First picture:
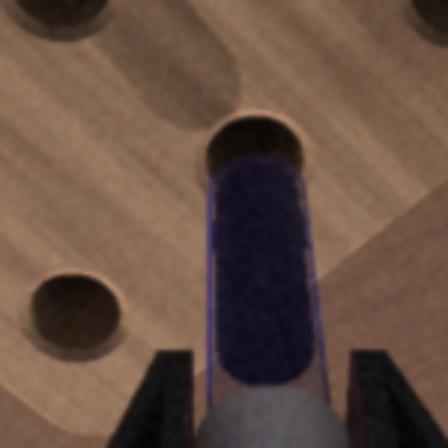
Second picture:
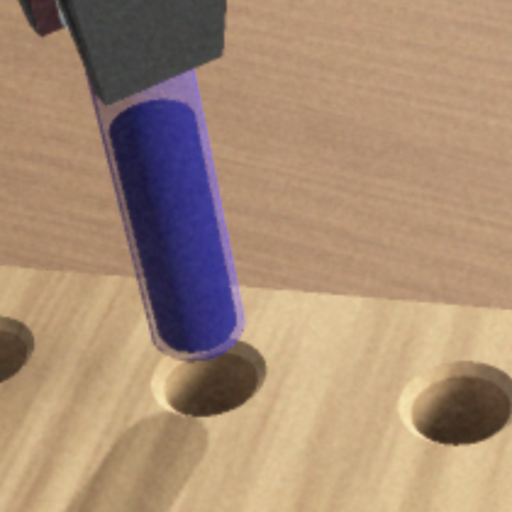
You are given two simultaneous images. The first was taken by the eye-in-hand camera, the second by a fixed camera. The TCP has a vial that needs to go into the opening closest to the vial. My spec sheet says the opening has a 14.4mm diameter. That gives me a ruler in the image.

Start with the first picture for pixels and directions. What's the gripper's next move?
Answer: It's lined up and straight, so slide it straight in.
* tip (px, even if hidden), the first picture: (256, 194)
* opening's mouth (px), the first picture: (254, 164)
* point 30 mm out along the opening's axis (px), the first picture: (261, 276)
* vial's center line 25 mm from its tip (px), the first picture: (262, 292)
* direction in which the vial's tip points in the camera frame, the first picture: [0.00, -0.57, 0.82]
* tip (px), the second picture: (199, 332)
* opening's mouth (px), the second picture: (208, 376)
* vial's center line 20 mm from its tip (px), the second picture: (174, 225)
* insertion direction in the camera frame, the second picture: [0.16, 0.72, 0.68]
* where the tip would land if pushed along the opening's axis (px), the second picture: (208, 376)
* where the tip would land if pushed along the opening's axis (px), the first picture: (254, 164)
